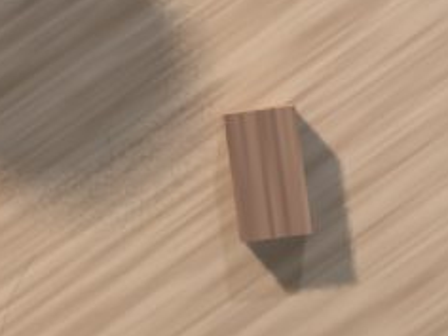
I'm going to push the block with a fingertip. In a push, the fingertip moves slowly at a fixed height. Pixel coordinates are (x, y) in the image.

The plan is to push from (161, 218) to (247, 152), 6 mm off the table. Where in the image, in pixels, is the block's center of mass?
(266, 171)

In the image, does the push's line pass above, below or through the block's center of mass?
Above it

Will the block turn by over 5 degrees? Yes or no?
Yes
